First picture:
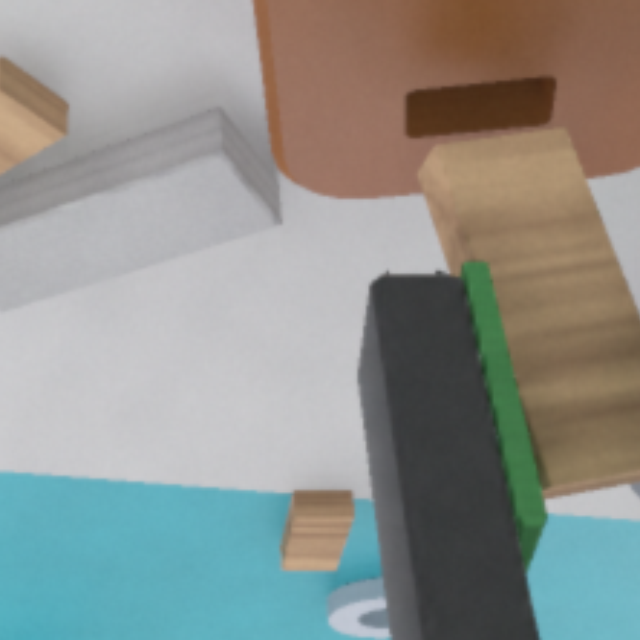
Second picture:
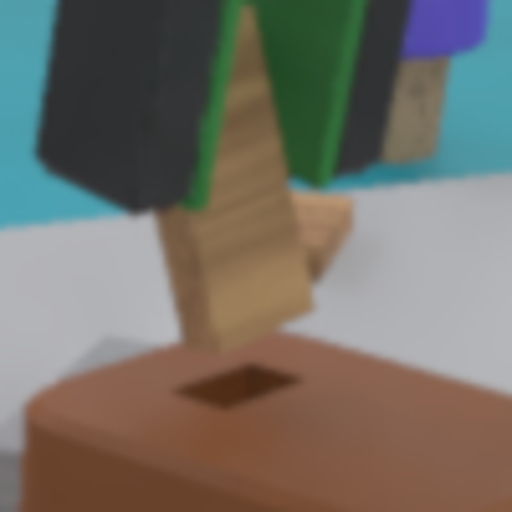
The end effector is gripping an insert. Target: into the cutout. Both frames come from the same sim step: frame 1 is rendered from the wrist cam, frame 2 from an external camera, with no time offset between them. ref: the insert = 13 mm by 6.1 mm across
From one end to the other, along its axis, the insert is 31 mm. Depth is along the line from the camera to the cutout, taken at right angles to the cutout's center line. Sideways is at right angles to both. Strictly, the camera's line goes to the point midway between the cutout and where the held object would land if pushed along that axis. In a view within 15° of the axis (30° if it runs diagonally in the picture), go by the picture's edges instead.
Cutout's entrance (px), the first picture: (478, 108)
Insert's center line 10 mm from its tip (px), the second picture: (229, 234)
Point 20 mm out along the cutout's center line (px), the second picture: (253, 193)

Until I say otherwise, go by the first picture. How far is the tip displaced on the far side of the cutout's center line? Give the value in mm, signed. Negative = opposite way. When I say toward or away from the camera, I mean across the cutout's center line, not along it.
-0.9

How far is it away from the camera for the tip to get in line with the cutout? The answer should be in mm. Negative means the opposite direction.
0.9
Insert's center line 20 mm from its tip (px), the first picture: (564, 354)

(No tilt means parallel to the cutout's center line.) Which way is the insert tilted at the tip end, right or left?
Left

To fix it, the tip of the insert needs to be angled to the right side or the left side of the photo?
It needs to be angled to the right side.

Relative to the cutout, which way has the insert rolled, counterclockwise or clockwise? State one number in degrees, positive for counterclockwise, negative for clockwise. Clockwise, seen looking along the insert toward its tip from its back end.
-13

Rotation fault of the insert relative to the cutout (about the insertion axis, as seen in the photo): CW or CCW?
CW
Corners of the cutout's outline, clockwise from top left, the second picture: (166, 391), (250, 362), (308, 379), (225, 410)
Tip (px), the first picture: (490, 152)

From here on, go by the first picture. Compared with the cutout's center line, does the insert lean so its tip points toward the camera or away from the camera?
Toward

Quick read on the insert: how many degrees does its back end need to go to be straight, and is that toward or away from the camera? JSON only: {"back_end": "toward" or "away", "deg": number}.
{"back_end": "toward", "deg": 15}
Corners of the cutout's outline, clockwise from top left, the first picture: (404, 90), (558, 74), (550, 124), (404, 139)

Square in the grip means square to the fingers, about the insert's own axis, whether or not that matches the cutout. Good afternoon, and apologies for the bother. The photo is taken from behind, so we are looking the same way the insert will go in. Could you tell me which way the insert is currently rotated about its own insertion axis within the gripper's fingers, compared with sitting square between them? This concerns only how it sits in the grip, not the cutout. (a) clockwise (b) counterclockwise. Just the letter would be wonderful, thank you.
a
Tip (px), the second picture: (249, 329)
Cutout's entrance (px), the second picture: (238, 385)
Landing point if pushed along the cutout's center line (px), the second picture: (245, 387)
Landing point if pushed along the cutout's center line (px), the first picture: (479, 102)
